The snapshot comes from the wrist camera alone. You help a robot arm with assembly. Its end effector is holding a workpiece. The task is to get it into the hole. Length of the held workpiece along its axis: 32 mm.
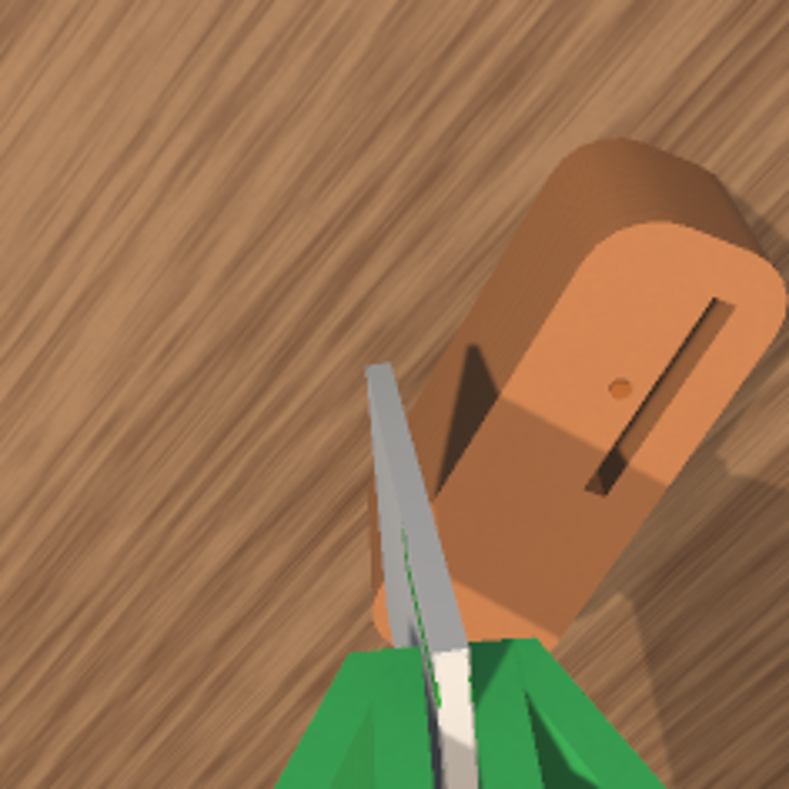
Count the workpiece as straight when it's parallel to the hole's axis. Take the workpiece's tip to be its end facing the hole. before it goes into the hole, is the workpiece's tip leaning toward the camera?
no

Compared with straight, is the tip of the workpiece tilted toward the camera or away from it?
The tip is tilted 9° away from the camera.

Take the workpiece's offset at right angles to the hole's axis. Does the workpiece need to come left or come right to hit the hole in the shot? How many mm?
Right, 25.3 mm

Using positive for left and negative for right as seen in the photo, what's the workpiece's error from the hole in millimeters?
+25.3 mm

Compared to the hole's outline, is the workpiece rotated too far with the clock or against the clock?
against

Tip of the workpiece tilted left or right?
Left

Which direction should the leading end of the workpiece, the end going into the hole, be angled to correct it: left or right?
right
